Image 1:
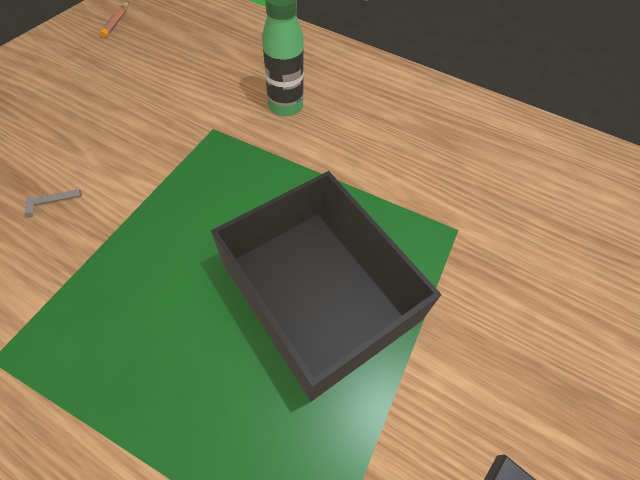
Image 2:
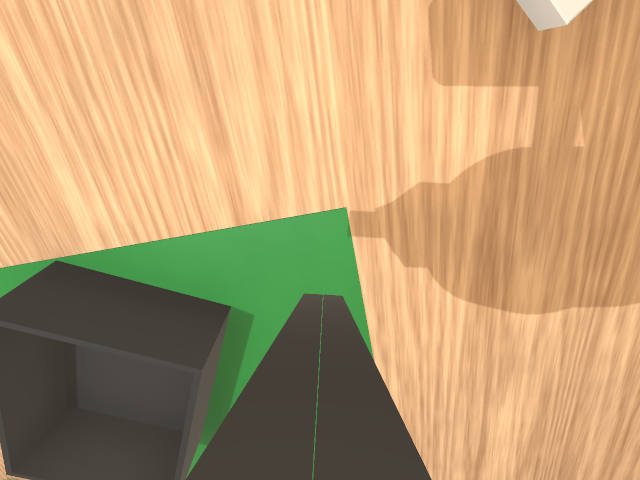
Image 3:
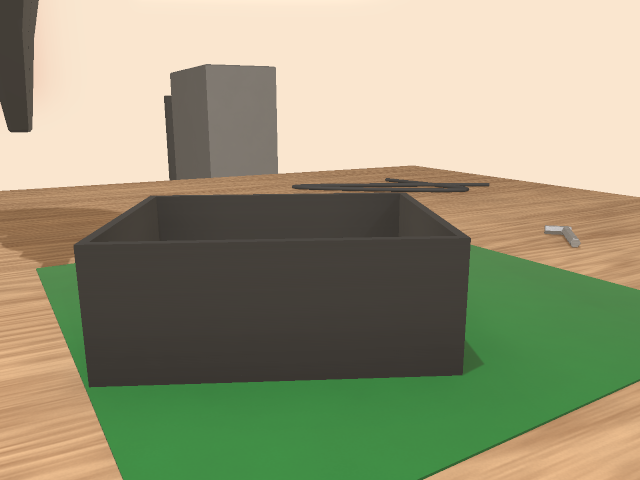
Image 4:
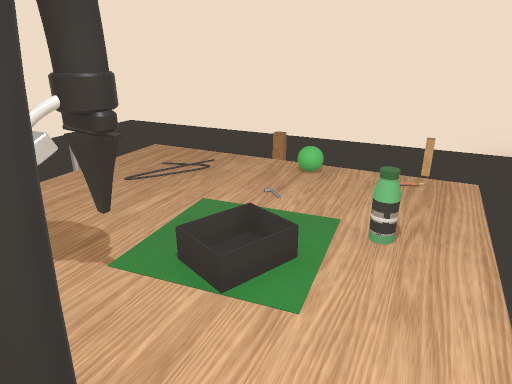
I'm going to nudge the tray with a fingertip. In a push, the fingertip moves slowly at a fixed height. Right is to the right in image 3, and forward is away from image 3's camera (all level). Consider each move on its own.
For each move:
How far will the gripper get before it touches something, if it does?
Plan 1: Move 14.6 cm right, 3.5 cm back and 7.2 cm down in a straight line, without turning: About 11.8 cm
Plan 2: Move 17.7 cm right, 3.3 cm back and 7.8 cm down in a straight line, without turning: About 13.6 cm
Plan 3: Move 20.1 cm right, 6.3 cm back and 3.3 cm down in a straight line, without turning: All the way
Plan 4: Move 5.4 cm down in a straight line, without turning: All the way
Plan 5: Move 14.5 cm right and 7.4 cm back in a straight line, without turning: All the way
